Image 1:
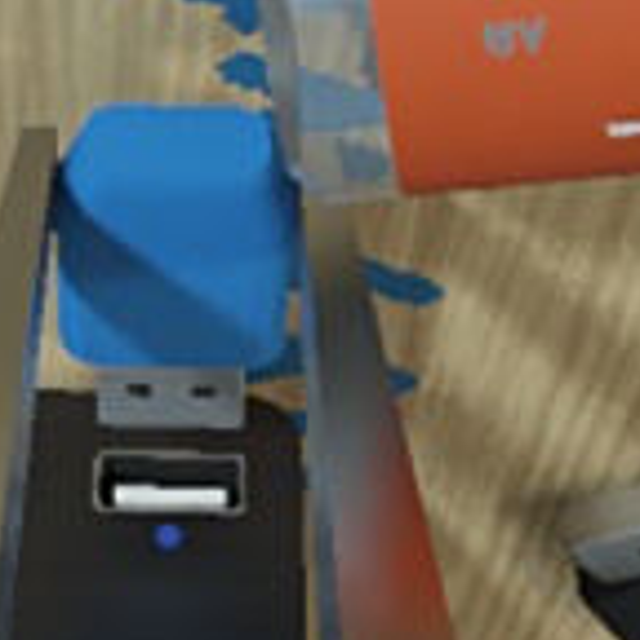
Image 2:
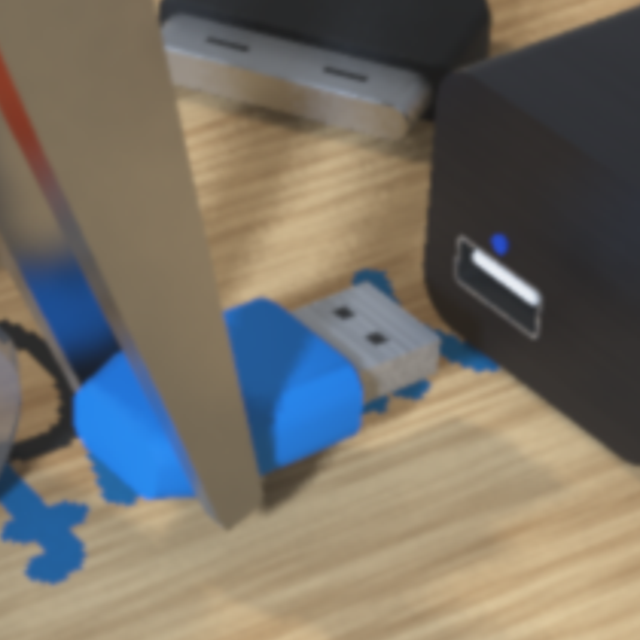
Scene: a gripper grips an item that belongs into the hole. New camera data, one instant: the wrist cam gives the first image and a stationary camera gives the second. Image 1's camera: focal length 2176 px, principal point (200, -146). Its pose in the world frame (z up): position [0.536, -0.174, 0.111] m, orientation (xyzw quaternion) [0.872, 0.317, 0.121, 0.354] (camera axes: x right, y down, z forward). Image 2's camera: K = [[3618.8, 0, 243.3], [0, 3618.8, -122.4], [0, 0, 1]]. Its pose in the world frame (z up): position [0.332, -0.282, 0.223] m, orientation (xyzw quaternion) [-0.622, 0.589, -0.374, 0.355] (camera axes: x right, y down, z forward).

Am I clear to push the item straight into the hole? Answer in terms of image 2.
Yes. It's lined up and straight, so slide it straight in.
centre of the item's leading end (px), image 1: (170, 404)
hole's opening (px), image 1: (170, 482)
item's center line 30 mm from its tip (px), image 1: (175, 188)
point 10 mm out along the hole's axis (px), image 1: (171, 422)
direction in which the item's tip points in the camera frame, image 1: [-0.02, 0.72, 0.69]
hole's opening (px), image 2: (497, 286)
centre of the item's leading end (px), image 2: (402, 326)
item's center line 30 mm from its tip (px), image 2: (163, 424)
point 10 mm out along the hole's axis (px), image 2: (423, 317)
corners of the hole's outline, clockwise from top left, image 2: (460, 237), (539, 295), (535, 337), (456, 278)
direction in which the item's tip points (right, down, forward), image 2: [0.80, -0.25, 0.55]
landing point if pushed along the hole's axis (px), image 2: (498, 287)
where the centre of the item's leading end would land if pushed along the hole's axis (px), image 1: (168, 482)
